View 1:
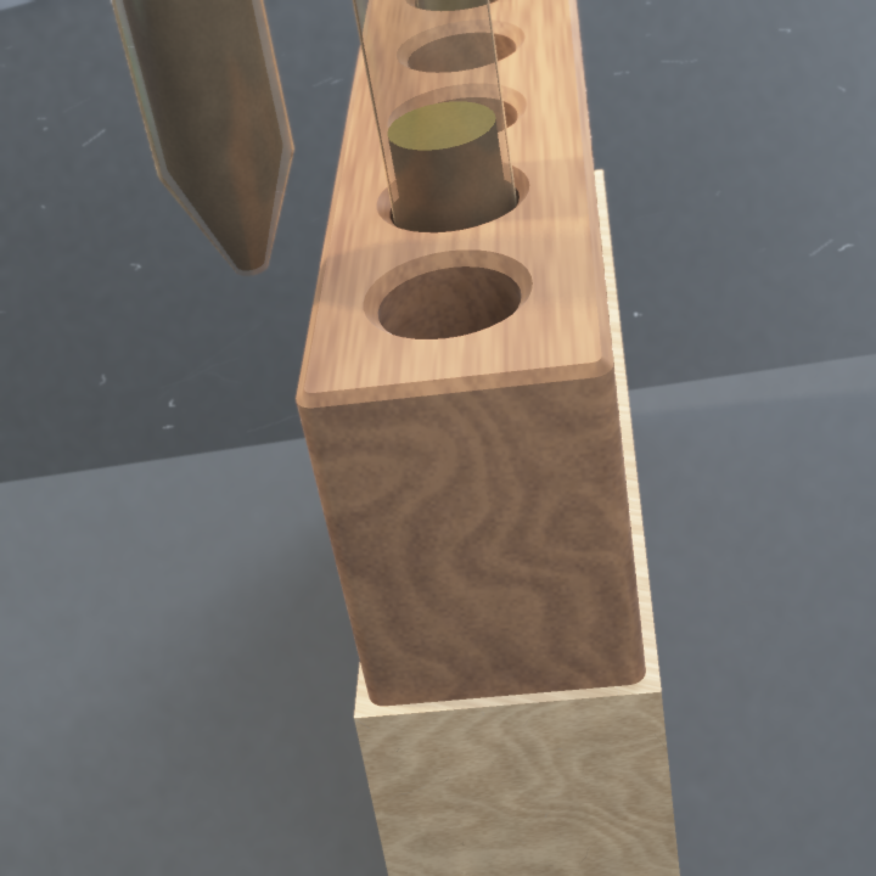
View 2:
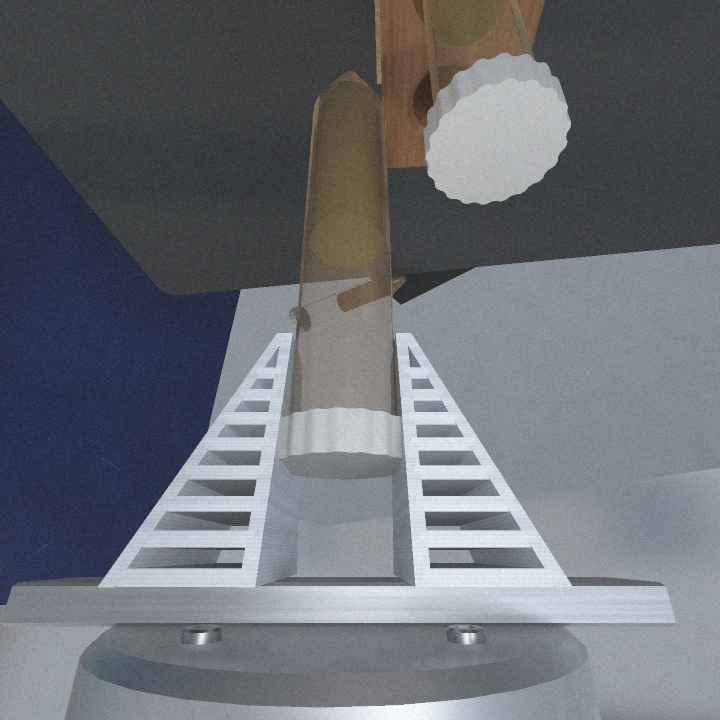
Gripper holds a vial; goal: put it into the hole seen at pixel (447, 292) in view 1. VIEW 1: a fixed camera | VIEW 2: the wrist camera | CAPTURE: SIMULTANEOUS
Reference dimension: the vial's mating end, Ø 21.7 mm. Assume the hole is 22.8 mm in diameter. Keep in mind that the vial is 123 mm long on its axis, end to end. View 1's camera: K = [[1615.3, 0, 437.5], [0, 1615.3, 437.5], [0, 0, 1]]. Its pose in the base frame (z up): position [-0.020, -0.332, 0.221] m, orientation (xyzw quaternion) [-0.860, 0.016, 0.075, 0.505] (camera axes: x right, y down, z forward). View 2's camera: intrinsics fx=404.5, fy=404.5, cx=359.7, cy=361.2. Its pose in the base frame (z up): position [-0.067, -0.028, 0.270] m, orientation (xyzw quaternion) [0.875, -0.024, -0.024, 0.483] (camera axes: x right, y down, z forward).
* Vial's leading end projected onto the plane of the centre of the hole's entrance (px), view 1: (254, 280)
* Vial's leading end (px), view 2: (349, 79)
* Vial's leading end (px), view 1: (251, 267)
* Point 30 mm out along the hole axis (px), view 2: (454, 164)
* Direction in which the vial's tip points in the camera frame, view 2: [0.00, -0.90, 0.43]
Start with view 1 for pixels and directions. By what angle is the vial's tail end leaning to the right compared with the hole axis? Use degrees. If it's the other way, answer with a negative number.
+1
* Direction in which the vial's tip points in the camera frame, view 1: [0.14, 0.80, 0.58]
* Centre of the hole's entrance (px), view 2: (446, 104)
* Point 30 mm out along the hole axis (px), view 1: (417, 116)
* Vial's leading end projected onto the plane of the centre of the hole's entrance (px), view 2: (350, 75)
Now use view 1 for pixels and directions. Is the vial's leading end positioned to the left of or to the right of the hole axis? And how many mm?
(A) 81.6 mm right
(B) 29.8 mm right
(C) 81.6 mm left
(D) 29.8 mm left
D
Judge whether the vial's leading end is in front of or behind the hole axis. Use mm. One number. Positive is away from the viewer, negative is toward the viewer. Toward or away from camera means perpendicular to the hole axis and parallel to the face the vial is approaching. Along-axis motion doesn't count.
+16.9
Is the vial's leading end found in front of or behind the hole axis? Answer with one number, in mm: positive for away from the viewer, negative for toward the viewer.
+16.9
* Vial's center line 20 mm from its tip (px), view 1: (225, 157)
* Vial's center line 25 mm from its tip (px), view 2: (348, 130)
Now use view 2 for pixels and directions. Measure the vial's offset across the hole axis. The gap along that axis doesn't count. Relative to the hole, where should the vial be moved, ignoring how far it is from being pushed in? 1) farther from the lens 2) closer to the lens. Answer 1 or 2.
1
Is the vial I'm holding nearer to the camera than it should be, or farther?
It's nearer than it should be.
